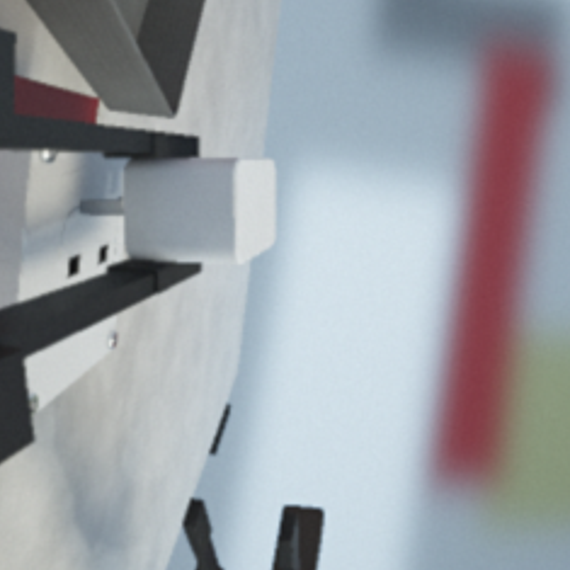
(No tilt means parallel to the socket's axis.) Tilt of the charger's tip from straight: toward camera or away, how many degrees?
Away, 9°
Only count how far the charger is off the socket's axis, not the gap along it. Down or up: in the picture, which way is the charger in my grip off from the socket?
up
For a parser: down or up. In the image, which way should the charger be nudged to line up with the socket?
down
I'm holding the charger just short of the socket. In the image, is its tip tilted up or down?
Down
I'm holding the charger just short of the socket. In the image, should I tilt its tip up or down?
Up
